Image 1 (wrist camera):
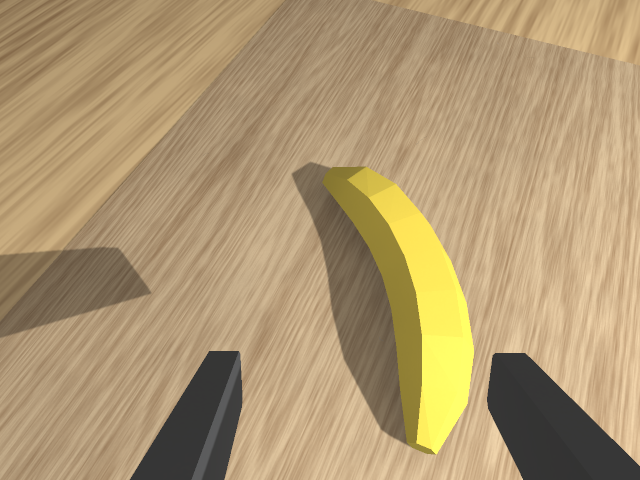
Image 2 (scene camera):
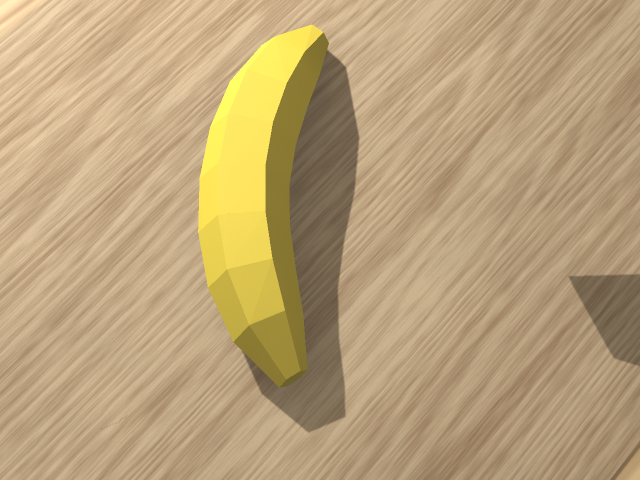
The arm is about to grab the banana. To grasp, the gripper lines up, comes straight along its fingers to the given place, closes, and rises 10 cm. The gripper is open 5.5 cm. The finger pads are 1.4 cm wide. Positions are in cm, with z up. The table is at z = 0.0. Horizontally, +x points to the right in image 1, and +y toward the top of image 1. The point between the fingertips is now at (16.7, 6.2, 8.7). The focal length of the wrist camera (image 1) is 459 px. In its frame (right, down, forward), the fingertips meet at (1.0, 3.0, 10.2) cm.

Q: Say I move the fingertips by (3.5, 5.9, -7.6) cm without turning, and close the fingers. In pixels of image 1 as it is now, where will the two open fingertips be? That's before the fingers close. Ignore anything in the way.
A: (359, 291) and (487, 292)

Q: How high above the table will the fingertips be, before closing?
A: 1.1 cm

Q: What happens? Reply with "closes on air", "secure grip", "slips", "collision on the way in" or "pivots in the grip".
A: secure grip

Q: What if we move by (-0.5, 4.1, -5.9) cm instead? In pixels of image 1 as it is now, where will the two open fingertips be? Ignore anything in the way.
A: (261, 315) and (407, 316)

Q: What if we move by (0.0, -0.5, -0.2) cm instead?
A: (240, 403) and (491, 405)

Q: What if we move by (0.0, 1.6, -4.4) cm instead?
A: (265, 367) and (436, 369)

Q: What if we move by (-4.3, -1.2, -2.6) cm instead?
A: (81, 453) and (296, 455)
